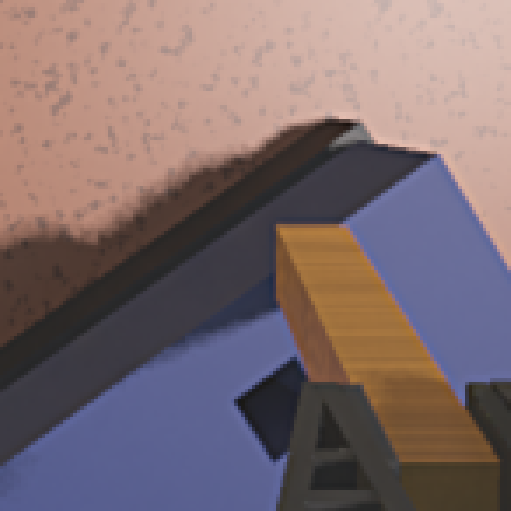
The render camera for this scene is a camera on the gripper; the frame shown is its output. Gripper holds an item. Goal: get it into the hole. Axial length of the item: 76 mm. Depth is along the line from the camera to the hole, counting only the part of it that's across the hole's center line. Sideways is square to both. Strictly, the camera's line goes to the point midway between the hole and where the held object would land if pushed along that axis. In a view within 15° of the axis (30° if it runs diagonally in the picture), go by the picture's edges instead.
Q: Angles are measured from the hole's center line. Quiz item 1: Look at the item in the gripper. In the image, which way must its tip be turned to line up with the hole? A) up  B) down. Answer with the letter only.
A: B
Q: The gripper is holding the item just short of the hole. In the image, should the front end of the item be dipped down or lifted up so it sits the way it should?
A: down
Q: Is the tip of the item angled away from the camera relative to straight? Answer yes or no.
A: yes
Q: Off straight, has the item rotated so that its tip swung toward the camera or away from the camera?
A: Away from the camera
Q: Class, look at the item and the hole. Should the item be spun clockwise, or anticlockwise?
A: anticlockwise
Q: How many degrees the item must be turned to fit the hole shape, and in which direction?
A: 32.0° counterclockwise
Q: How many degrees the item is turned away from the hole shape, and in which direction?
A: 32.0° clockwise
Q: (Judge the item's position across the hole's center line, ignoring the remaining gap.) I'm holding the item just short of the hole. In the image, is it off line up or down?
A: up
